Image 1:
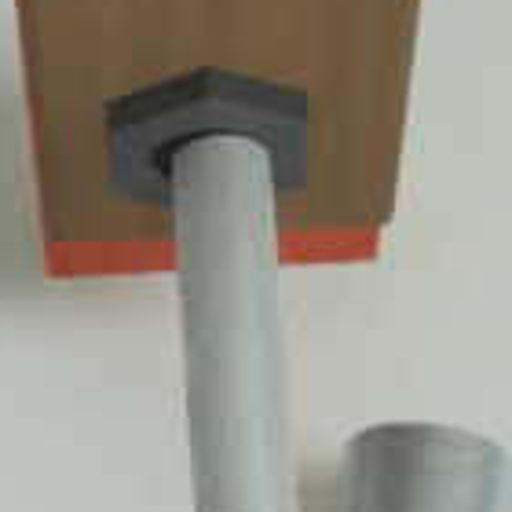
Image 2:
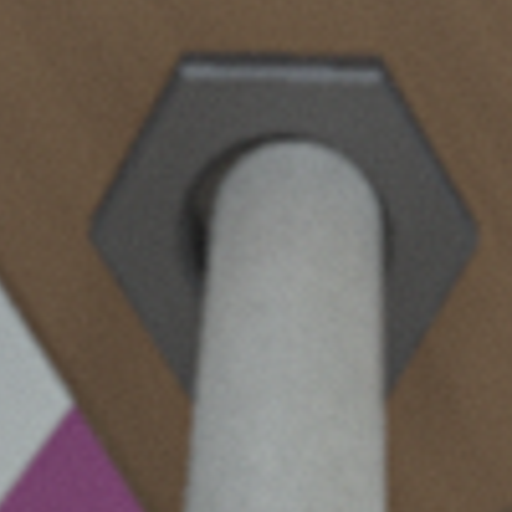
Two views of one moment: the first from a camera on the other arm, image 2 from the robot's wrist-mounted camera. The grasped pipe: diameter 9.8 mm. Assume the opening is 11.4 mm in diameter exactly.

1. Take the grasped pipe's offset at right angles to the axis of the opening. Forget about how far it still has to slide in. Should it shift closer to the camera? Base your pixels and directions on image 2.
No

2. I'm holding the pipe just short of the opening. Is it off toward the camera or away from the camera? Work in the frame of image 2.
It's off toward the camera.

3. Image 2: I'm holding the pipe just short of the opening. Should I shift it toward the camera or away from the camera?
I should shift it away from the camera.

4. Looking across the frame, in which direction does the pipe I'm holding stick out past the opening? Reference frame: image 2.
To the right.
